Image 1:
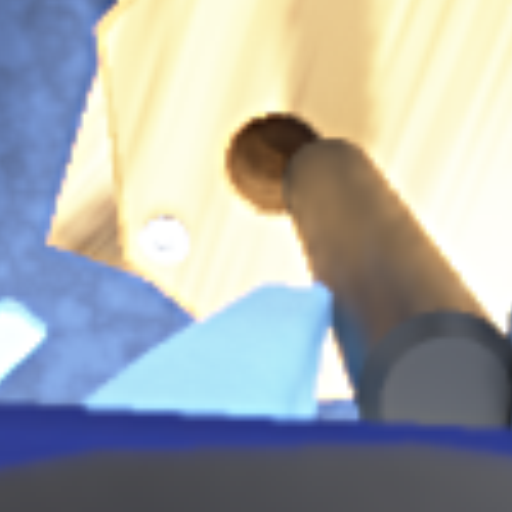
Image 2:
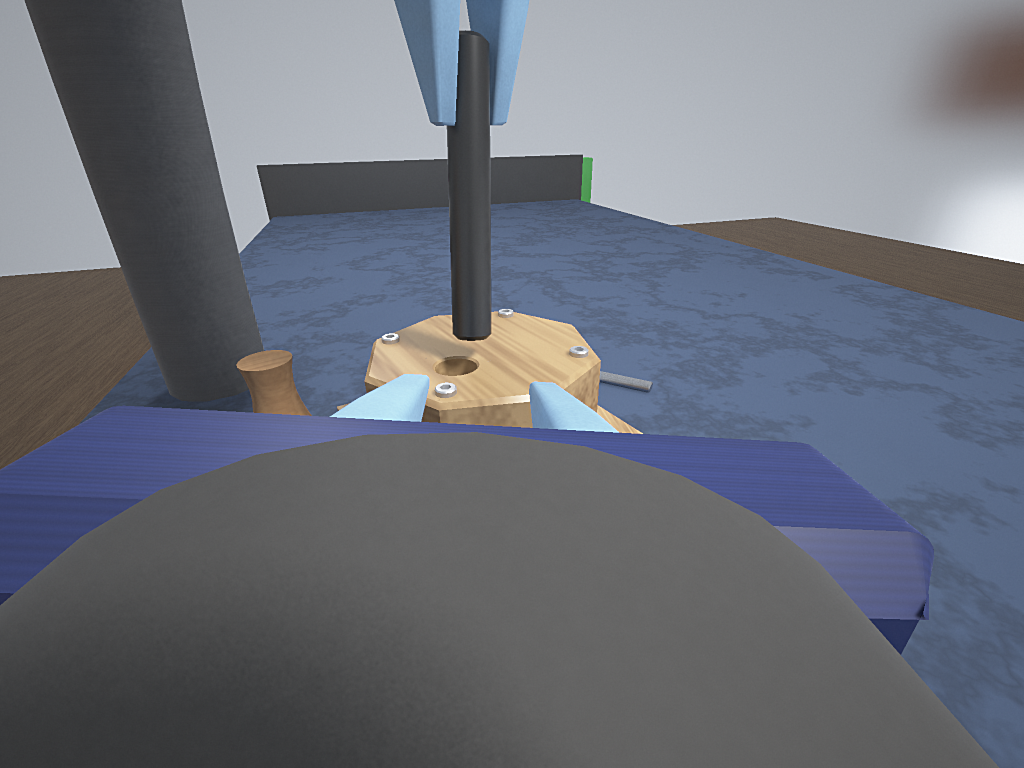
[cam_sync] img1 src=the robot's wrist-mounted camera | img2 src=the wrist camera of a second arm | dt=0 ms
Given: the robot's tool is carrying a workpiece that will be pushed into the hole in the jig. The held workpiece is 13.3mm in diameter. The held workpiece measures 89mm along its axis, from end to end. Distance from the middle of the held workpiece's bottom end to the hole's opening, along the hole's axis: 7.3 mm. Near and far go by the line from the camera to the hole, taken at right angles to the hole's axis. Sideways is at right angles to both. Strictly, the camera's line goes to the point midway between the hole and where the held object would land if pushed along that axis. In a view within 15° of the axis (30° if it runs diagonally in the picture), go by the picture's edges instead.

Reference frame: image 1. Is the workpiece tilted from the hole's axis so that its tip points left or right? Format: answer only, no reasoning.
left
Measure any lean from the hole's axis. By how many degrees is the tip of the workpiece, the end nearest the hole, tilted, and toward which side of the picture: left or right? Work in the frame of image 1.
8° to the left
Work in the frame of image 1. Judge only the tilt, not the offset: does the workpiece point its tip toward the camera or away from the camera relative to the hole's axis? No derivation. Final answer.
away
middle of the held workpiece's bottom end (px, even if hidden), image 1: [330, 184]
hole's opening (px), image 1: [275, 164]
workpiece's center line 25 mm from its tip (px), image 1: [351, 222]
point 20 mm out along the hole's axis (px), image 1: [257, 208]
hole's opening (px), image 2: [455, 365]
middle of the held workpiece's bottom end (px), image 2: [472, 338]
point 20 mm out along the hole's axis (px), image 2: [451, 308]
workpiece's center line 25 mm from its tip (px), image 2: [470, 262]
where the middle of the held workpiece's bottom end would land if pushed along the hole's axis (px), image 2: [473, 357]
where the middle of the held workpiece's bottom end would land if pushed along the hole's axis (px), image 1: [334, 169]
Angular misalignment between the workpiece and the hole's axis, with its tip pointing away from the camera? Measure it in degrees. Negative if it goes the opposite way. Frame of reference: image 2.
-12
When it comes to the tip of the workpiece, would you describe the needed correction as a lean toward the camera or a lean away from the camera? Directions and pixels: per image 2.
Away
